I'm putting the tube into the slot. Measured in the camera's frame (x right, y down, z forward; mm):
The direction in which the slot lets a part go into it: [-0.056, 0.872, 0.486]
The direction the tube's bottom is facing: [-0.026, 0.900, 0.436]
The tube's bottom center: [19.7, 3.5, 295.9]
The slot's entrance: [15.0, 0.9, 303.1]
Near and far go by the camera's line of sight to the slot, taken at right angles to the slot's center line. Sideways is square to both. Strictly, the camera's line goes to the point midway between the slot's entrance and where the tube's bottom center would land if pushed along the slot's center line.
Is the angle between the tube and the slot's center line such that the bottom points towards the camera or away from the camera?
towards
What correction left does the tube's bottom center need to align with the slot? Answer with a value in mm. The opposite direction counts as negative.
5.3
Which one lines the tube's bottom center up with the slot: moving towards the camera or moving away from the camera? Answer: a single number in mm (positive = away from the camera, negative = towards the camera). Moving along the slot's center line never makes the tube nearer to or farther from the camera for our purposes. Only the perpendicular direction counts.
7.0
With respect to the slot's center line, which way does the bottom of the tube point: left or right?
right
